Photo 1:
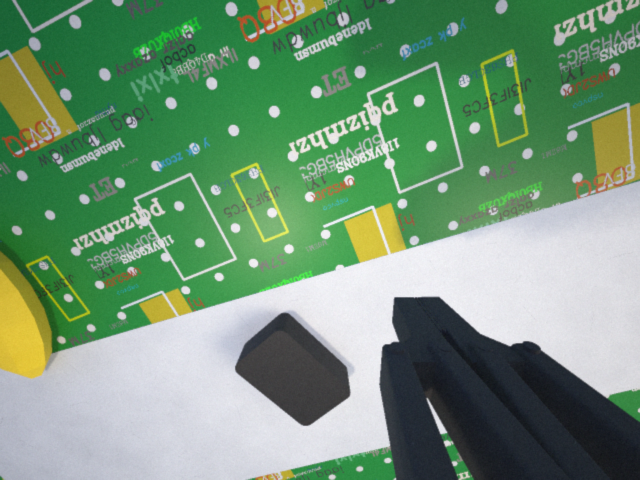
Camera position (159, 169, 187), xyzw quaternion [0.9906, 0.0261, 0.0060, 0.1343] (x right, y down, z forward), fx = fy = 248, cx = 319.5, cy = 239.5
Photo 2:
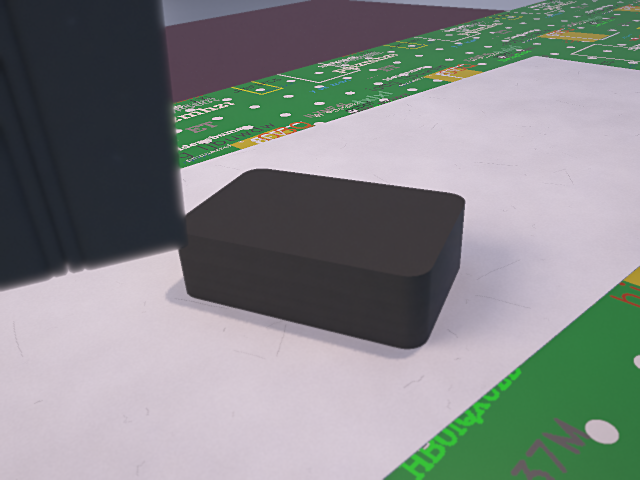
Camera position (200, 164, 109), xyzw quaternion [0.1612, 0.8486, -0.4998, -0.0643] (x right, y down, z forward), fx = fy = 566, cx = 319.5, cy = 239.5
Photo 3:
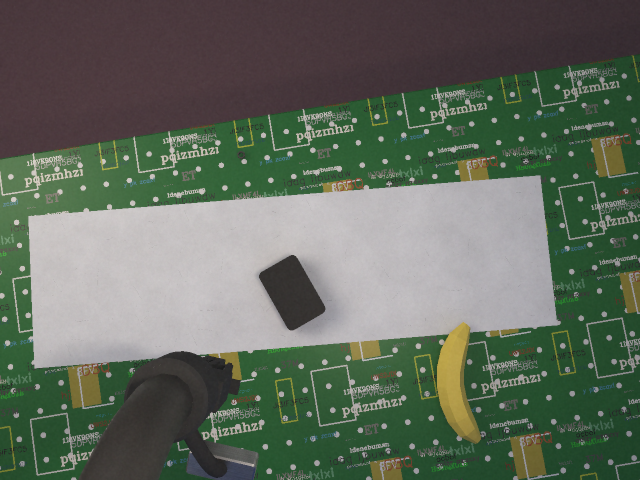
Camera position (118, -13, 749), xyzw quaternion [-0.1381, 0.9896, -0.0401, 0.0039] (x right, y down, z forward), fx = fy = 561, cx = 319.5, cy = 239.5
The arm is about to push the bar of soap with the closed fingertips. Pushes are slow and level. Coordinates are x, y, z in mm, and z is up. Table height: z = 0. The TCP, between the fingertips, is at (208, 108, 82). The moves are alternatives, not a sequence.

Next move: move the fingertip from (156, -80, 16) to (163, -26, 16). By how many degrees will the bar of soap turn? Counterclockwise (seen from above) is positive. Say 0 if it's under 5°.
9

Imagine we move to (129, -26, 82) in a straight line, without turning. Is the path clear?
Yes.

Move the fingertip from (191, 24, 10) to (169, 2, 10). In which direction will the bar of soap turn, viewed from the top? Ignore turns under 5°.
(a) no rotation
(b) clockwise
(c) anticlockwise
b
